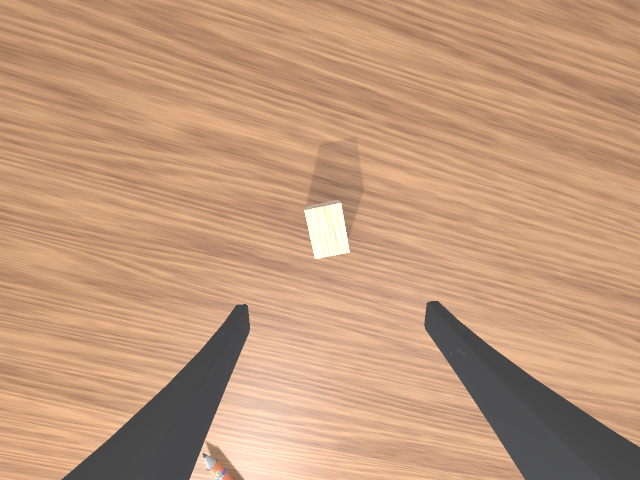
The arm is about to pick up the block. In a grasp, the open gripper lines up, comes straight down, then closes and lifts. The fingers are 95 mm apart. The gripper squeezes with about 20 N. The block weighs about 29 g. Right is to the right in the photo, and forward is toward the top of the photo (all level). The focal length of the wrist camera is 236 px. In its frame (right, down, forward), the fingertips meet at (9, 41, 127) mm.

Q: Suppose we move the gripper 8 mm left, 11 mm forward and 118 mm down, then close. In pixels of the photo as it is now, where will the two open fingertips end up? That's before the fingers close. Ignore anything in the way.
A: (272, 239) and (367, 238)

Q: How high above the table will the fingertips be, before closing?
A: 17 mm

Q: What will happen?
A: It's held firmly, and lifts cleanly.

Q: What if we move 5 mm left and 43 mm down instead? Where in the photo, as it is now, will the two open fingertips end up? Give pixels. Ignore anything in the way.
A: (258, 282) and (391, 280)

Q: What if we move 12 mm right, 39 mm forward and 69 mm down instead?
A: (285, 221) and (407, 219)

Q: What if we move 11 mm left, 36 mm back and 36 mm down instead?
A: (251, 331) and (382, 329)

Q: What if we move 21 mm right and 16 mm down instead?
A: (291, 301) and (448, 299)

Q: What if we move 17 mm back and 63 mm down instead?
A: (272, 290) and (388, 288)

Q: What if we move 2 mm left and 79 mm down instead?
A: (272, 263) and (382, 262)

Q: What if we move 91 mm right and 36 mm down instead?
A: (397, 286) and (534, 284)

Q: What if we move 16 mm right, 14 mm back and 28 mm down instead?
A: (287, 310) and (428, 308)
